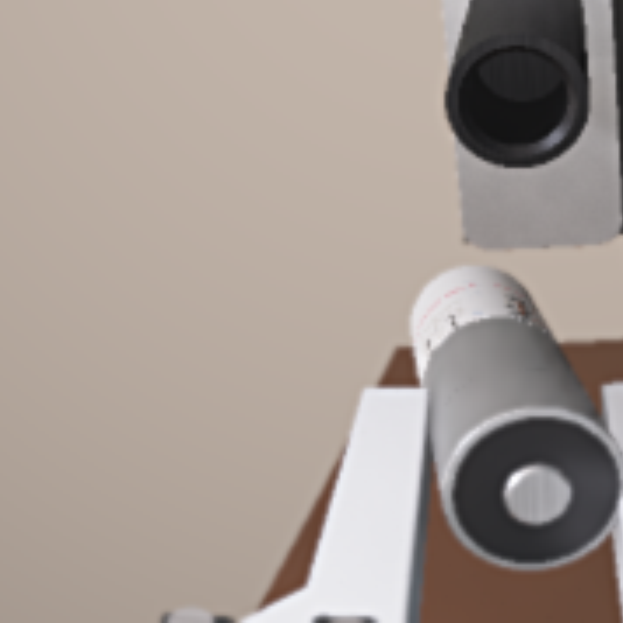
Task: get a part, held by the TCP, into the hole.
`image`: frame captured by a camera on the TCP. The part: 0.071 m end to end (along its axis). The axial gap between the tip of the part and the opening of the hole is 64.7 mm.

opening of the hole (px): [517, 102]
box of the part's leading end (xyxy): [411, 265, 537, 382]
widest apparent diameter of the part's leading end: 127 px
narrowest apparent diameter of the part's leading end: 117 px
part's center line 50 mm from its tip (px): [513, 430]
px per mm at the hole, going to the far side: 4.4
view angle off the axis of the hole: 20°
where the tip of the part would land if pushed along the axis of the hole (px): [495, 174]
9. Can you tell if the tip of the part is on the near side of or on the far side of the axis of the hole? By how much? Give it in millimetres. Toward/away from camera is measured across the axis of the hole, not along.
far side, 17 mm
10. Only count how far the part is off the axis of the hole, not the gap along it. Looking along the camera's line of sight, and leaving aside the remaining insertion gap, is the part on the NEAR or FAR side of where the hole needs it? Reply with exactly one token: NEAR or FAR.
FAR
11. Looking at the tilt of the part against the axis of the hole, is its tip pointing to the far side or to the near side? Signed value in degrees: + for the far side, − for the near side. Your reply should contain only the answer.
15
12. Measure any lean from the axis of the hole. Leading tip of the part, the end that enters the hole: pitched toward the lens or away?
Away
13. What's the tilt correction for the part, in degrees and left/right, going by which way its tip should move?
8° right
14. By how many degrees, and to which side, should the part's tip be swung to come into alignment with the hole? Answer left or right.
8 degrees, right
